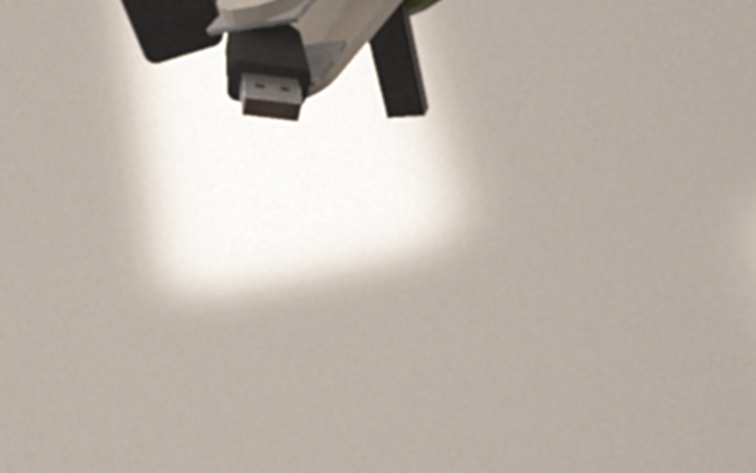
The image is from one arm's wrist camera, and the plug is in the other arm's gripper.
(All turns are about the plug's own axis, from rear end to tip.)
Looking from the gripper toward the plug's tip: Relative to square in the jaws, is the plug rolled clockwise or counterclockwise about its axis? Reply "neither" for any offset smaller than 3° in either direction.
counterclockwise
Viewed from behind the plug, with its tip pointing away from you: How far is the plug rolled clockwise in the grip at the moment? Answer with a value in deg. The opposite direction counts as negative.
-27
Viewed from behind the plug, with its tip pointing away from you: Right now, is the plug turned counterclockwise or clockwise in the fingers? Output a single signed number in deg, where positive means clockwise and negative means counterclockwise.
-27
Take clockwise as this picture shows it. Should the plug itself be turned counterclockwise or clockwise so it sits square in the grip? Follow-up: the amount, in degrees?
counterclockwise, 27°
